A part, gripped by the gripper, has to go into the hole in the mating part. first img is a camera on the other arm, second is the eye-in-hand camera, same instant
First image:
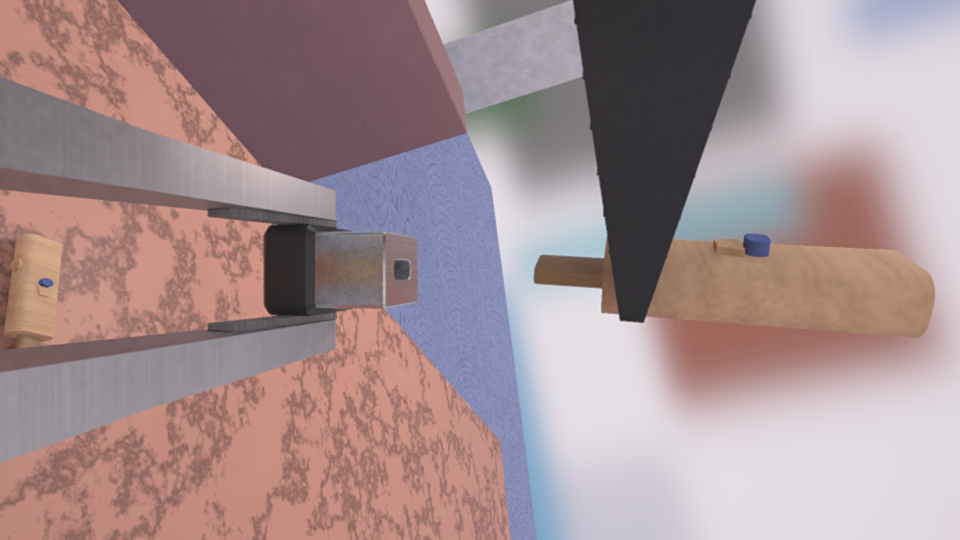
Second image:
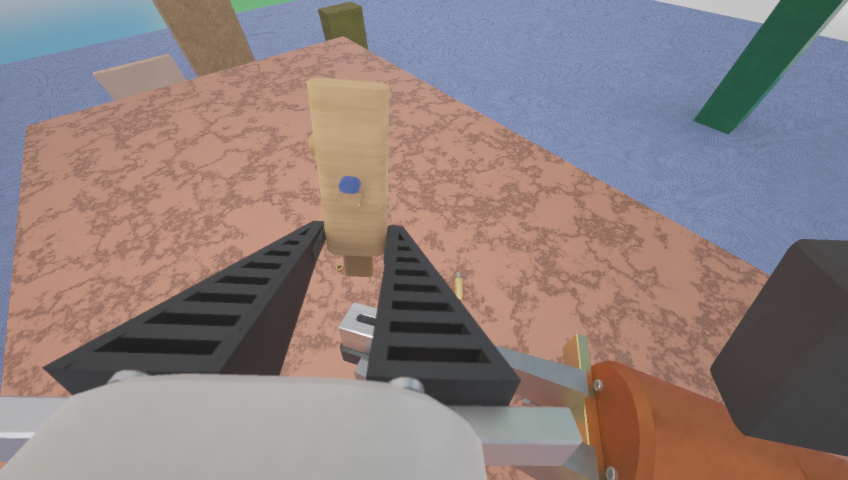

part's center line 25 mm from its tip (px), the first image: (671, 277)
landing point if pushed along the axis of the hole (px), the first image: (404, 268)

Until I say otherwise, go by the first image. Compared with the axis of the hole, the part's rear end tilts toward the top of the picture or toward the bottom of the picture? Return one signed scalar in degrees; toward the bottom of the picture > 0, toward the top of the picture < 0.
3.6

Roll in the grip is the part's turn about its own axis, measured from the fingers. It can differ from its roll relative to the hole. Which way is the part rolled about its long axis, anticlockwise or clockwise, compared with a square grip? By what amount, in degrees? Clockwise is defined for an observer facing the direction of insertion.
0.0°
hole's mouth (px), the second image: (368, 319)
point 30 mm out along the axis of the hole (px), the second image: (360, 267)

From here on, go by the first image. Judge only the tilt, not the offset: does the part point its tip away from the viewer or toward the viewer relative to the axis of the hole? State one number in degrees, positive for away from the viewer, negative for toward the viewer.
2.7

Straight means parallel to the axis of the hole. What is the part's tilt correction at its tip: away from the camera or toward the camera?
The tip needs 2.7° toward the camera.

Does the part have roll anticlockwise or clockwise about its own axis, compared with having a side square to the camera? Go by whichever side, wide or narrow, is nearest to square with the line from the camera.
anticlockwise
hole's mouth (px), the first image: (402, 270)
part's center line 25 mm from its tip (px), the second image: (356, 214)
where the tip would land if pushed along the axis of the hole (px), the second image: (366, 319)

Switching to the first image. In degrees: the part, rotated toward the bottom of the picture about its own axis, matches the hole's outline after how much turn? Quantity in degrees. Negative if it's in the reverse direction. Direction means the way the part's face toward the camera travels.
-18.3

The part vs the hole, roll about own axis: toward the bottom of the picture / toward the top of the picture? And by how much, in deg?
down, 18.3°
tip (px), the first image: (537, 268)
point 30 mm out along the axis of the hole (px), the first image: (553, 270)
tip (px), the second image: (359, 273)
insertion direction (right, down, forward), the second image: [-0.02, 0.79, 0.61]

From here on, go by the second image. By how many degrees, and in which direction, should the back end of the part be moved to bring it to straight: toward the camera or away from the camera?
1.7°, toward the camera
